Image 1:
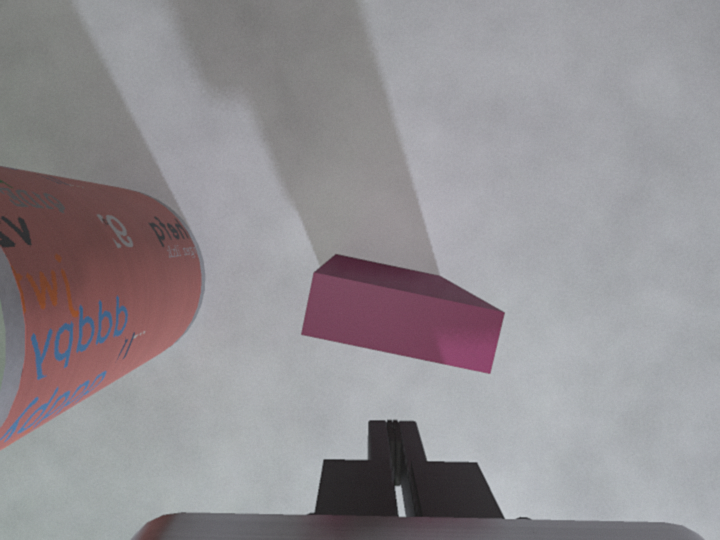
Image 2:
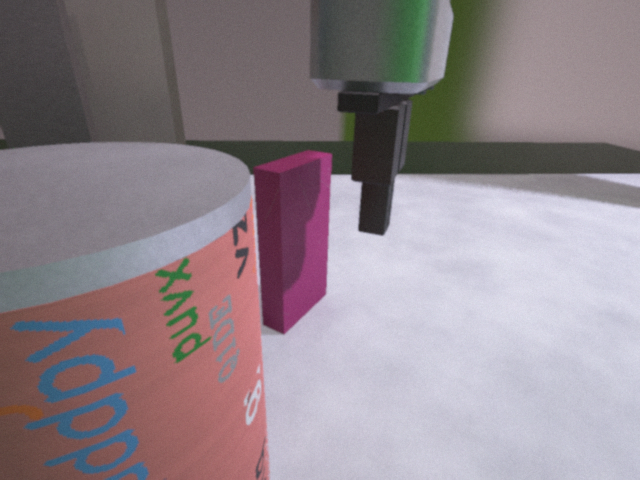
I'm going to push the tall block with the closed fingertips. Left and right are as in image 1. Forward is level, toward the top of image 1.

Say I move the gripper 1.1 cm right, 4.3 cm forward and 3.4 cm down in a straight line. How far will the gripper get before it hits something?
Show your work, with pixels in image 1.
Path of the gripper's tip: (391, 439) to (416, 284)
Height above the table: 6.0 cm to 2.6 cm
After 2.8 cm, a finger hits the tall block at (480, 362).
Answer: About 2.8 cm
